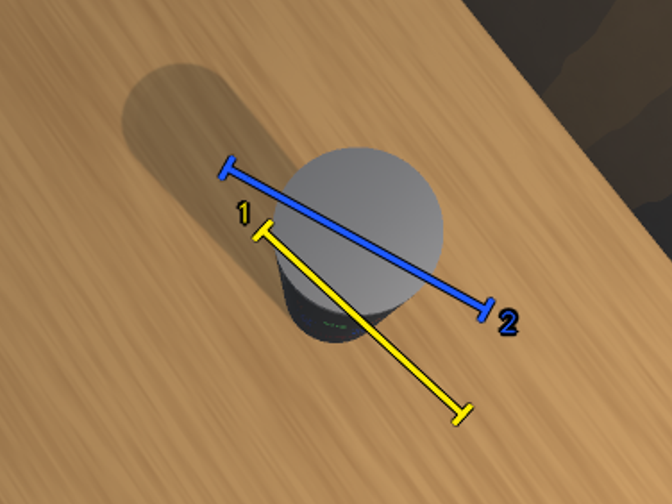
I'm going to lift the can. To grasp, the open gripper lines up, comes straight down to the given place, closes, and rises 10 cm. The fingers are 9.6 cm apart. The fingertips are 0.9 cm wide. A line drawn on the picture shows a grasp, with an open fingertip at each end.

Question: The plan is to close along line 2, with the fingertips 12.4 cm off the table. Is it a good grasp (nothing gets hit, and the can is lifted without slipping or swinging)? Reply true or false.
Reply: true
